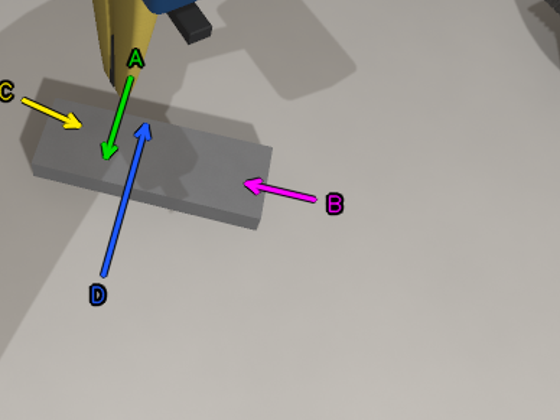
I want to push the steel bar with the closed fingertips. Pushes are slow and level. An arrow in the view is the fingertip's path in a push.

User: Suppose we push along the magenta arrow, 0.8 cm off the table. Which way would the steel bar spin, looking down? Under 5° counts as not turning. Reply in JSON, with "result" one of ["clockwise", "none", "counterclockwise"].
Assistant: {"result": "none"}
